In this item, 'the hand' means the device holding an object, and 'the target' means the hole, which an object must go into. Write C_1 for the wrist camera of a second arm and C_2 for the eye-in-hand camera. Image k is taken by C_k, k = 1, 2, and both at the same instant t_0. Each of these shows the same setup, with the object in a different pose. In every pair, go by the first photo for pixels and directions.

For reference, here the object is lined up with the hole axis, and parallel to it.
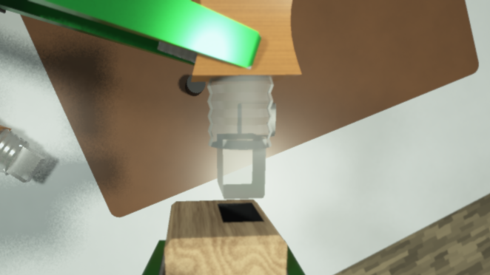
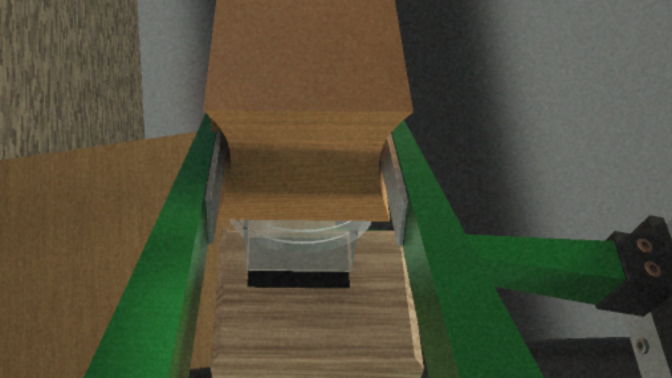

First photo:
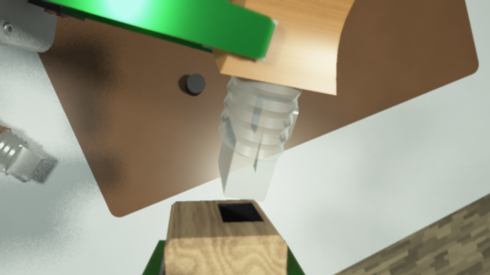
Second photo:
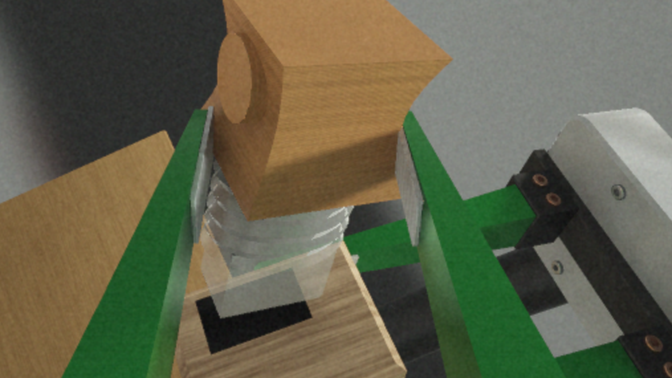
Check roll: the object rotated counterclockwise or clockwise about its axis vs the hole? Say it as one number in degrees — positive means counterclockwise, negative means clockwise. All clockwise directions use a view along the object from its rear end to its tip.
1
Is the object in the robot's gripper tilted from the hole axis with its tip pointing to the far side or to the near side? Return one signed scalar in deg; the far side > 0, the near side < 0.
15
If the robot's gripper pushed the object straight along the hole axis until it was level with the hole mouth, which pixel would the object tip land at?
(238, 213)

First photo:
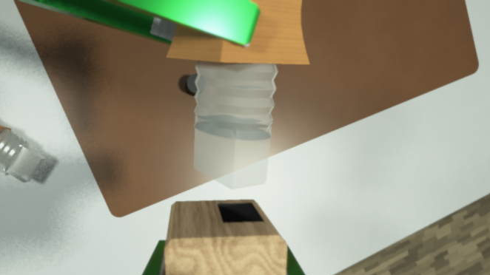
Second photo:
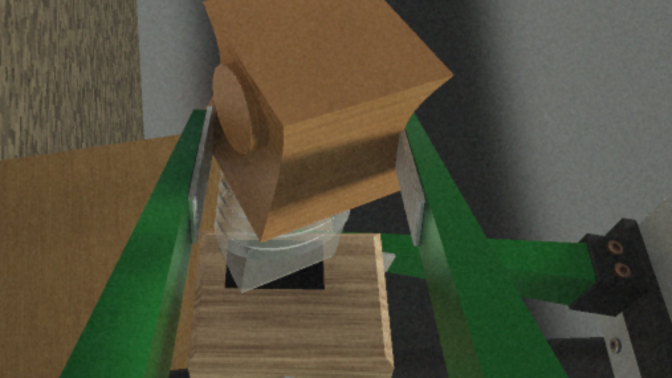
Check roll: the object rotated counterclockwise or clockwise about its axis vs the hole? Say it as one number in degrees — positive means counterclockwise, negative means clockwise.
28
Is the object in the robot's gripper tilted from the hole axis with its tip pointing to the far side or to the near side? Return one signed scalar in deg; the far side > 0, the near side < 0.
7
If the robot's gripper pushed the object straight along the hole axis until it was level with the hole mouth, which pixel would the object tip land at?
(228, 212)

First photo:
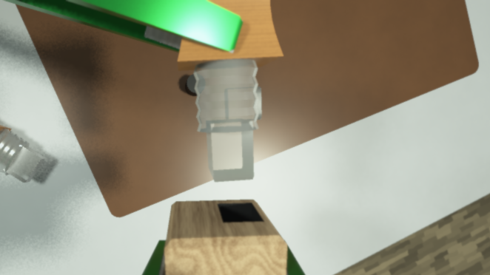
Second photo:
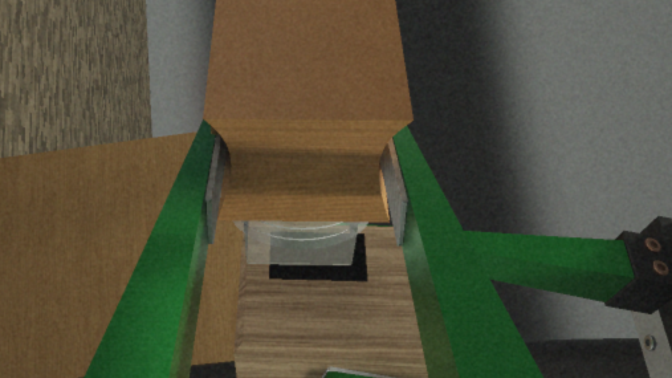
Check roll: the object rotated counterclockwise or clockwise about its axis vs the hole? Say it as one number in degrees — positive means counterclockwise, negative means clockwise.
1
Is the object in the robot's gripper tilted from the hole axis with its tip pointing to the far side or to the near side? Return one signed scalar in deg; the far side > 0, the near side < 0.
0
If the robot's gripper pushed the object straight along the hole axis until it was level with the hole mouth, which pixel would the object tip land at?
(229, 208)

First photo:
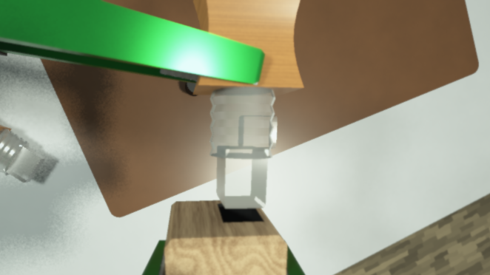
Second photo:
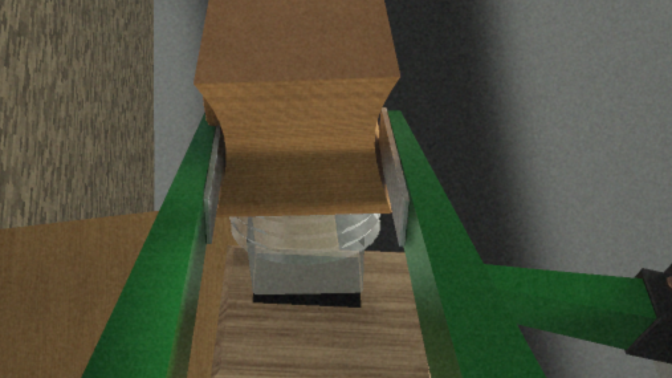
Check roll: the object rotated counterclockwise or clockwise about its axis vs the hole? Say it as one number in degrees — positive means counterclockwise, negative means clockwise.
2
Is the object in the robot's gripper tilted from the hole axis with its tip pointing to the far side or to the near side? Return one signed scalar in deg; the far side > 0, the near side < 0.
-4
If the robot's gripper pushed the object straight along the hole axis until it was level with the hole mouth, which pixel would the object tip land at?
(238, 211)
